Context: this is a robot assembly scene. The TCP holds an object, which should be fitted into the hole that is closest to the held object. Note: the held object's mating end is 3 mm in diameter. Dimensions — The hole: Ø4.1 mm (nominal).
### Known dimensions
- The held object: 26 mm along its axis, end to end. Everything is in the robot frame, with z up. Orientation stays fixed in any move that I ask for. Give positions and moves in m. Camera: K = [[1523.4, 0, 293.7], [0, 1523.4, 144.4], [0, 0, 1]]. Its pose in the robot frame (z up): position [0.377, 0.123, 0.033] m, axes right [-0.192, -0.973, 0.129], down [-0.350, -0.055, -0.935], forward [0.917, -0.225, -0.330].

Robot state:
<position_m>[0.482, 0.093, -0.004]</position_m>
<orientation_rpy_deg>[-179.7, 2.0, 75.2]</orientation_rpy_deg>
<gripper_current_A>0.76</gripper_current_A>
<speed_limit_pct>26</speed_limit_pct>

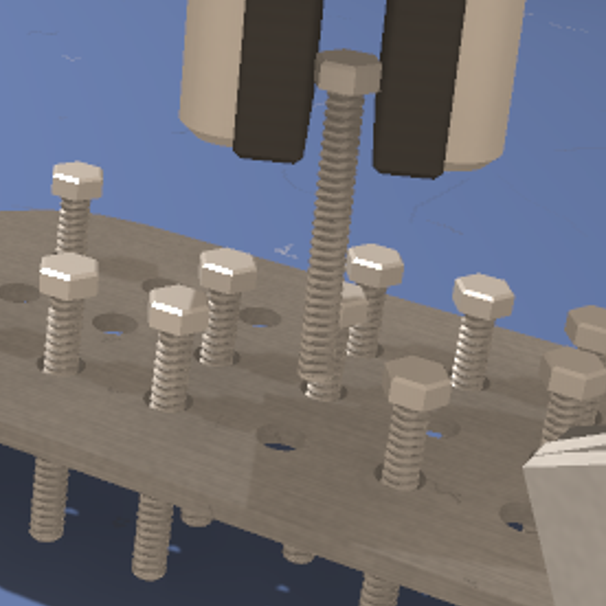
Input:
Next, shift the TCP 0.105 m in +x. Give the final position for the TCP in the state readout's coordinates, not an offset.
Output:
[0.587, 0.093, -0.004]

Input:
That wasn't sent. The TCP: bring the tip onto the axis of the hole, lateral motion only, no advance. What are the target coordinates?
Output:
[0.482, 0.095, -0.004]
